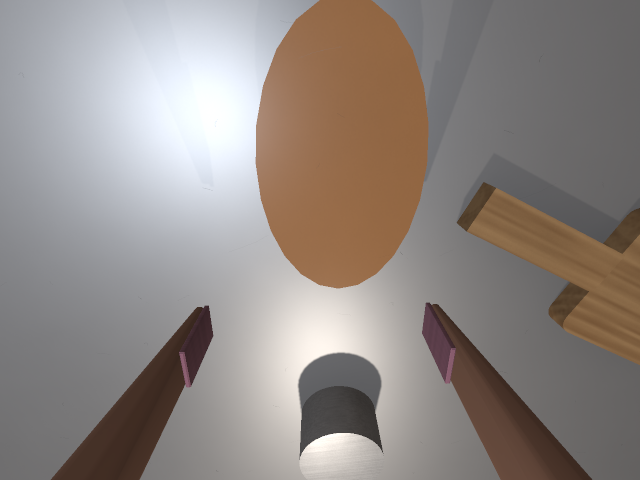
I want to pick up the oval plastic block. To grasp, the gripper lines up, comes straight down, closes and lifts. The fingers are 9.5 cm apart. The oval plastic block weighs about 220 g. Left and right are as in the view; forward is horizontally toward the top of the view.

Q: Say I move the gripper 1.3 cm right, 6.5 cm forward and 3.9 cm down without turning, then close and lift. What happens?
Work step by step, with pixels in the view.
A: Open fingertips: (245, 158) and (441, 157)
Their height above the table: 1.4 cm
Way in: clear.
The fingers overlap it by 2.0 cm from their tips.
Width at the pads: 7.3 cm
Once gripped, the pads press on it head-on.
Weight: about 220 g
Center of mass: (339, 158), 0.1 cm horizontally from the middle of where it's gripped
The pads can hold that.
Answer: It's held firmly, and lifts cleanly.

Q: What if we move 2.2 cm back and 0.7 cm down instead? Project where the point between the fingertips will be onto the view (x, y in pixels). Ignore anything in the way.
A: (317, 348)

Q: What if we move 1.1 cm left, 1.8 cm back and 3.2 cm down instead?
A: (298, 312)
